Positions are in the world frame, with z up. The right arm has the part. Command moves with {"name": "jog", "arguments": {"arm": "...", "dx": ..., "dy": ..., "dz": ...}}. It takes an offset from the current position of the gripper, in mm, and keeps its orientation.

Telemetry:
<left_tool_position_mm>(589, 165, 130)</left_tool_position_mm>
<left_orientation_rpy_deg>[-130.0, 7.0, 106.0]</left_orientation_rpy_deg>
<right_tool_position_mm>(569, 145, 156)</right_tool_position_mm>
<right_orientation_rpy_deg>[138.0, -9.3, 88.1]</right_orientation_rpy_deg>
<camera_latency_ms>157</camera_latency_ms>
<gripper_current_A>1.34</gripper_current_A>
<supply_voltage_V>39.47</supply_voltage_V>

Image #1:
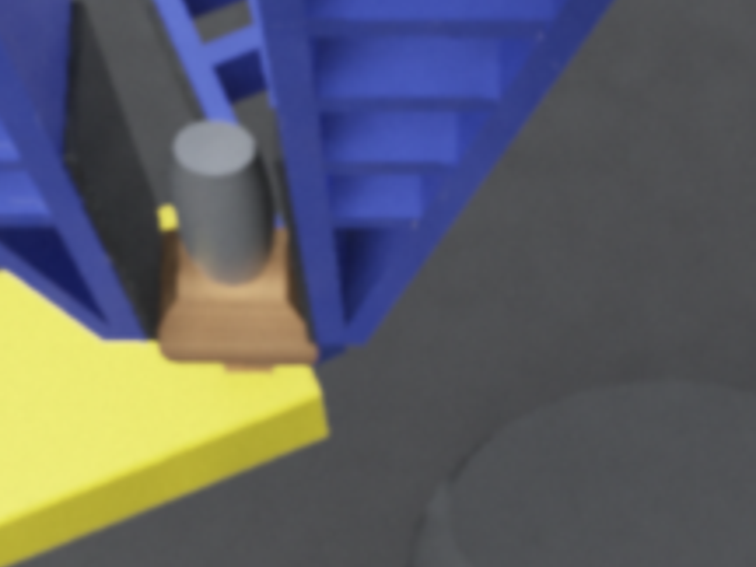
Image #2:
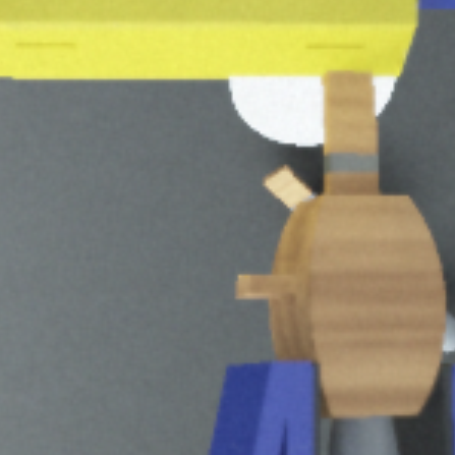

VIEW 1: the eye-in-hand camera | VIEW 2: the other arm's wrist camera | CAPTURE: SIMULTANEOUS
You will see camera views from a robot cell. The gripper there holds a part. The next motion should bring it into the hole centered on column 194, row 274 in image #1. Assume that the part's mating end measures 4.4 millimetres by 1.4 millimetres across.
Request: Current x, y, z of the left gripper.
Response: (589, 165, 130)

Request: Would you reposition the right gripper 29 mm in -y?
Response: {"name": "jog", "arguments": {"arm": "right", "dx": 0, "dy": -29, "dz": 0}}
